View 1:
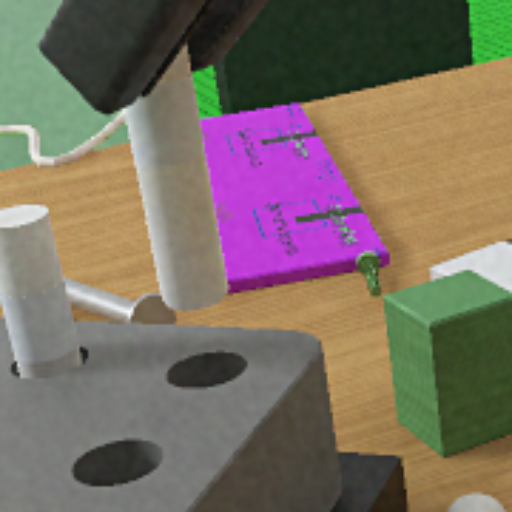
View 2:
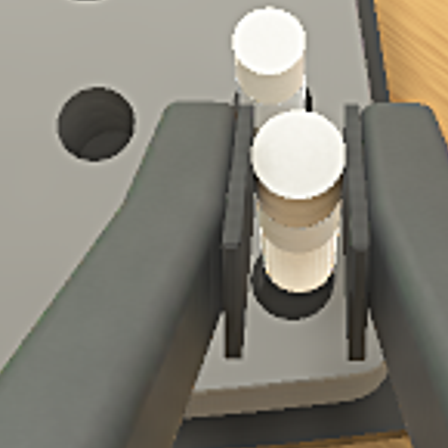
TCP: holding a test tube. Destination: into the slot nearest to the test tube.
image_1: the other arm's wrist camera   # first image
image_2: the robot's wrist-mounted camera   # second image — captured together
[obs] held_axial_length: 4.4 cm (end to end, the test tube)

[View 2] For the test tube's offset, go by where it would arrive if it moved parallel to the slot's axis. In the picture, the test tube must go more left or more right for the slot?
More left
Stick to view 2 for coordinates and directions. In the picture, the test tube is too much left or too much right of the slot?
Too much right
